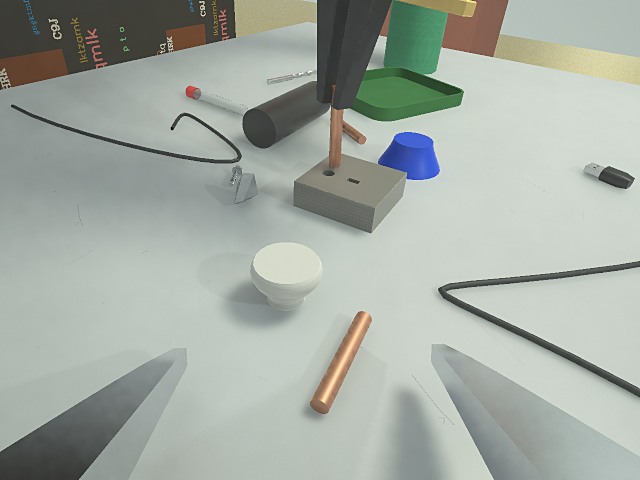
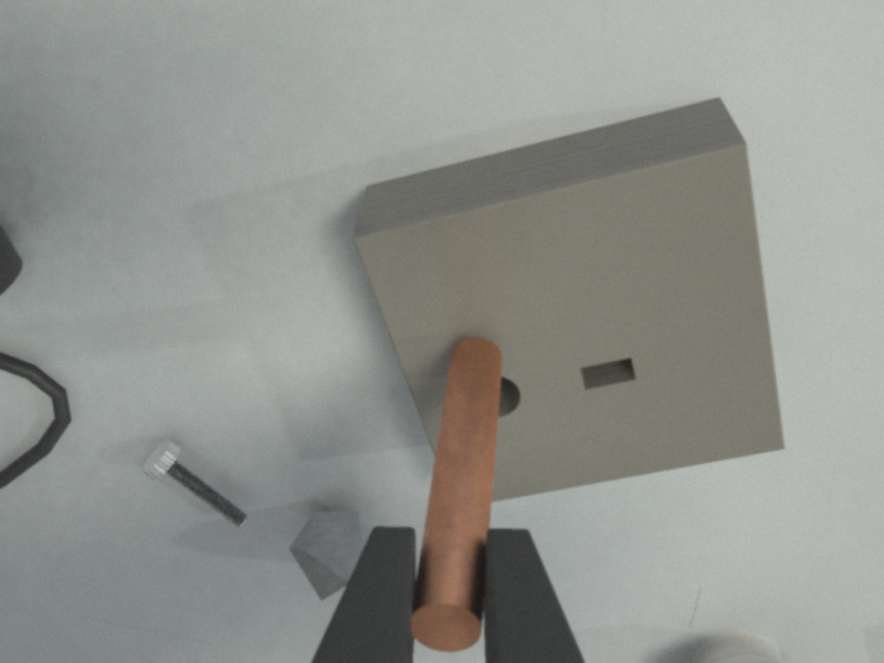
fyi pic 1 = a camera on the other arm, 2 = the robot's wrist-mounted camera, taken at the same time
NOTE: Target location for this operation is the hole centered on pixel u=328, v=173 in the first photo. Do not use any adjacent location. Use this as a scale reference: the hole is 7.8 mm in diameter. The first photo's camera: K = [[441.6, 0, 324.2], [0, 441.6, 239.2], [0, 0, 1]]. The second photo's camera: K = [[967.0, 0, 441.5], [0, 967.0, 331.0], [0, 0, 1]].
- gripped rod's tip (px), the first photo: (334, 165)
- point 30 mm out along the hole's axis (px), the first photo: (332, 126)
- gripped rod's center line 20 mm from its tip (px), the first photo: (335, 134)
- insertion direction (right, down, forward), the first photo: [-0.07, 0.81, 0.59]
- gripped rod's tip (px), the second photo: (476, 358)
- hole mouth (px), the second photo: (494, 396)
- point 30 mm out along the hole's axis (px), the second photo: (494, 542)
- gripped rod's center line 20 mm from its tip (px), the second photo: (466, 447)
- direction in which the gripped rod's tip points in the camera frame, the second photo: [0.10, -0.54, 0.83]
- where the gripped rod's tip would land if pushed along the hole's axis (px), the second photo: (476, 351)
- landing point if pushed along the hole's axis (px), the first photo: (334, 167)
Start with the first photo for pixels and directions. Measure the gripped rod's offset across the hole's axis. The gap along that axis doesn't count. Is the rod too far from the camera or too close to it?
Too far from the camera, by 7.9 mm.
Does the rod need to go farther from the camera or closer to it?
Closer to the camera, by 7.9 mm.
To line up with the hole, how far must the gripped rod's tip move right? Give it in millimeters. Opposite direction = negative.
-3.4
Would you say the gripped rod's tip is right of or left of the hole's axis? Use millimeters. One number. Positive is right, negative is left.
3.4
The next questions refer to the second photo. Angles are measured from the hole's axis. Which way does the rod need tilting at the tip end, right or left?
Left
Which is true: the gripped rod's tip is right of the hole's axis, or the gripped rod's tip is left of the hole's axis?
left
